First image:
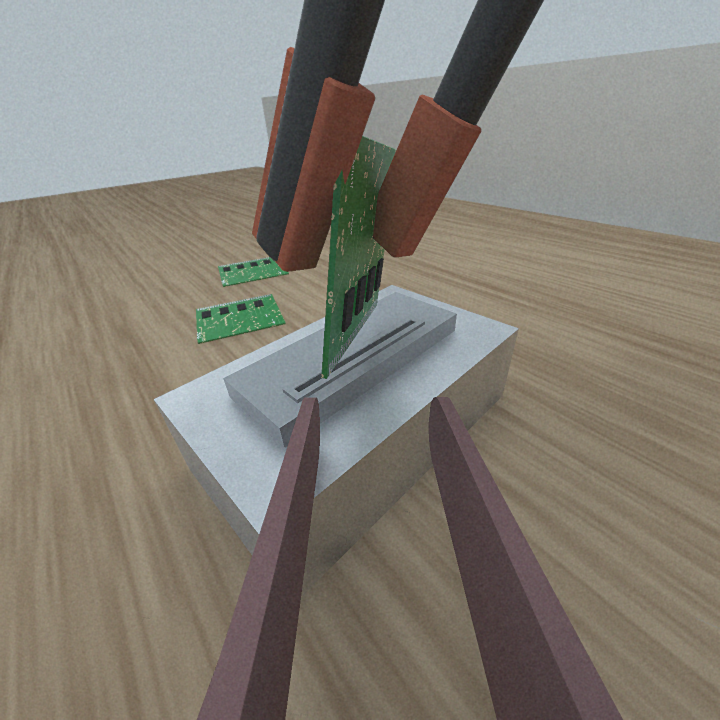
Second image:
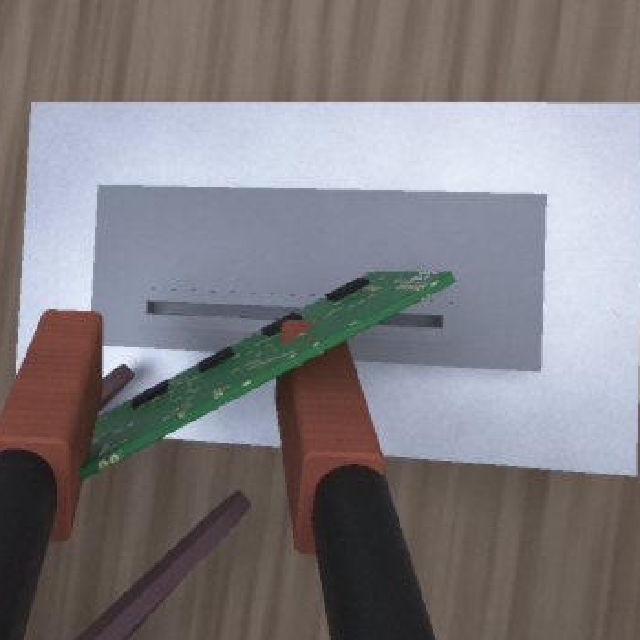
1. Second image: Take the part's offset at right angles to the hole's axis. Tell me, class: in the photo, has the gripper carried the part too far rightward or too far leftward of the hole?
It has carried it too far leftward.

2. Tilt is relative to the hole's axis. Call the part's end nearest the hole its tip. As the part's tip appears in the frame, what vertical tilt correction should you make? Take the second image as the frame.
Tip tilted down

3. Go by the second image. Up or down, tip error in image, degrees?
Up 2°

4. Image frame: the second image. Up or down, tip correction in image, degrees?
Down 2°

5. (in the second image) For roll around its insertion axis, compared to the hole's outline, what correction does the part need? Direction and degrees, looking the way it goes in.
Clockwise 31°

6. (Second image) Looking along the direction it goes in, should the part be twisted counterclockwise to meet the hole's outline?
No.

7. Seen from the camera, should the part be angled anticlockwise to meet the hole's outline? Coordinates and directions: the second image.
No

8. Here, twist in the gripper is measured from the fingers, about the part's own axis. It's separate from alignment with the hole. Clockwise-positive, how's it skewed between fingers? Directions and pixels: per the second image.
-31°

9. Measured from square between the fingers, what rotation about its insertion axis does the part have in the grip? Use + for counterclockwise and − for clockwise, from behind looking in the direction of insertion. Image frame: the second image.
31°

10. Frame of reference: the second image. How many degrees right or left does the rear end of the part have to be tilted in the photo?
11° left.

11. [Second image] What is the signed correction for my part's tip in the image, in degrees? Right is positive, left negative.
11°

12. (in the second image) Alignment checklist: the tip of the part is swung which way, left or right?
left

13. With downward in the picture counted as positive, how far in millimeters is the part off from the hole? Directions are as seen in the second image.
+7 mm

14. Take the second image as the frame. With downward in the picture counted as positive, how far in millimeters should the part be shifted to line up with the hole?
-7 mm
